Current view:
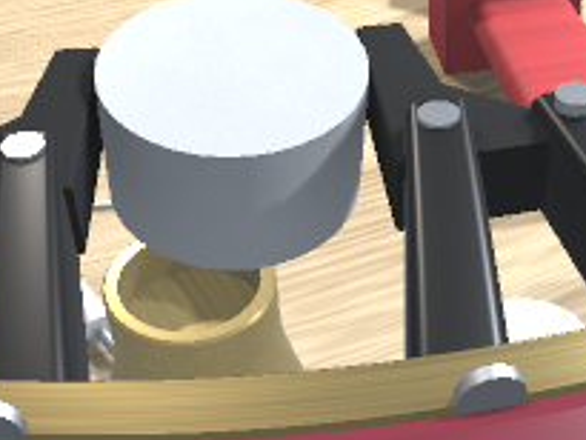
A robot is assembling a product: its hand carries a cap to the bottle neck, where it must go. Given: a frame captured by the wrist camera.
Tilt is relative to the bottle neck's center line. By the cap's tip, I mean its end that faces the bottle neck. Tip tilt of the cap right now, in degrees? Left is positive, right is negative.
+3°
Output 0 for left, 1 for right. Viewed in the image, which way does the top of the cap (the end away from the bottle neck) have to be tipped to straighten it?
0
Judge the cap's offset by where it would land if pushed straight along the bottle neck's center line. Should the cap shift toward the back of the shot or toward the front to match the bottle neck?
Toward the back
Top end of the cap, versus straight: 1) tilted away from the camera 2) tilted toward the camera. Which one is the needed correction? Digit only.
1
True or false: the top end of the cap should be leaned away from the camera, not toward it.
True
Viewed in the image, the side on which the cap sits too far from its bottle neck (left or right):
Right
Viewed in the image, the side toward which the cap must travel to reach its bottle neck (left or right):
Left
